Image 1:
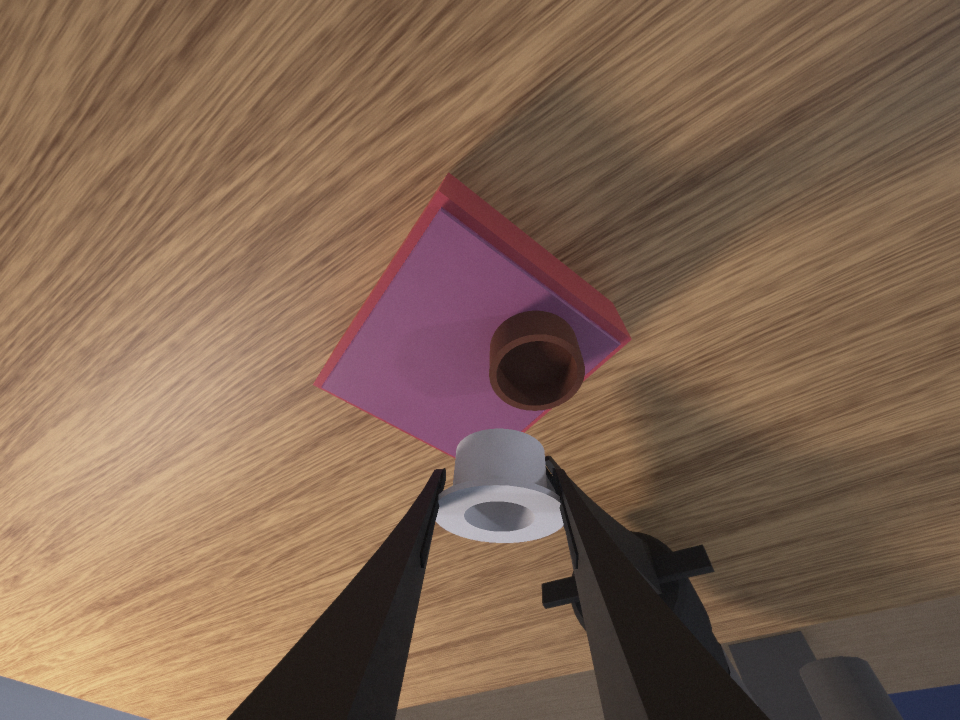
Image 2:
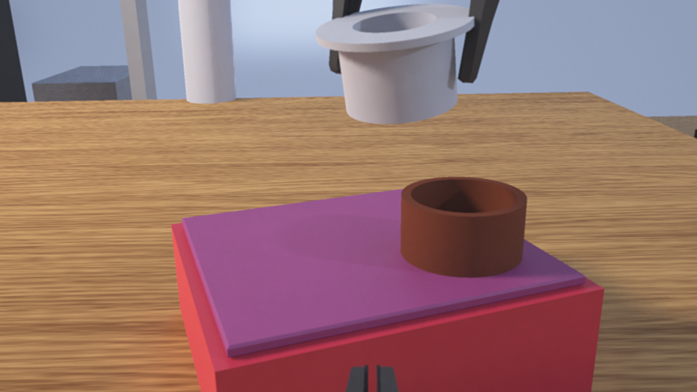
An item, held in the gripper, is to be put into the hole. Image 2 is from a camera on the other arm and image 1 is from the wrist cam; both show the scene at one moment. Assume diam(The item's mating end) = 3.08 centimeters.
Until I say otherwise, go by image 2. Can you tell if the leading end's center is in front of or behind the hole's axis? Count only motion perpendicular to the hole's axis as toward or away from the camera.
In front
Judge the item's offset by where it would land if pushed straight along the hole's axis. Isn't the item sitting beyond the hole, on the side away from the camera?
No
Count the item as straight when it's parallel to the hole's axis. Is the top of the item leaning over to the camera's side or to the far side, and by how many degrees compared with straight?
To the camera's side, 9 degrees.
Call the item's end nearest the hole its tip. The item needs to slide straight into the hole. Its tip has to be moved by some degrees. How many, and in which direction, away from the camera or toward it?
9 degrees, toward the camera.
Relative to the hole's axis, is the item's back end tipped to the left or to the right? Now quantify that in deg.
5 deg left
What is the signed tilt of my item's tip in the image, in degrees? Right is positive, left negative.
5°
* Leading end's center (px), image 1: (500, 454)
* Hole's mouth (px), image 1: (536, 375)
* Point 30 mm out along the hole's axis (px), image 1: (544, 430)
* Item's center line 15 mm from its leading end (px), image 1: (499, 494)
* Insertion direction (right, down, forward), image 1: [0.03, -0.57, 0.82]
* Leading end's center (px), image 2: (401, 103)
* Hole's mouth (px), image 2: (463, 194)
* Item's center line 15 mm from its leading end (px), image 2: (396, 49)
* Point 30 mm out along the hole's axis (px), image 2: (467, 94)
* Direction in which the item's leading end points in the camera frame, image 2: [0.12, 0.88, 0.45]
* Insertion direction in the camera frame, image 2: [0.01, 0.95, 0.32]
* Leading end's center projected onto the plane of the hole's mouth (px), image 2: (400, 199)
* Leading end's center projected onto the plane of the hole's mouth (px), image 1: (499, 401)
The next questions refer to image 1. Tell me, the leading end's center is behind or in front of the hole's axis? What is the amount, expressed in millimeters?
12 mm behind
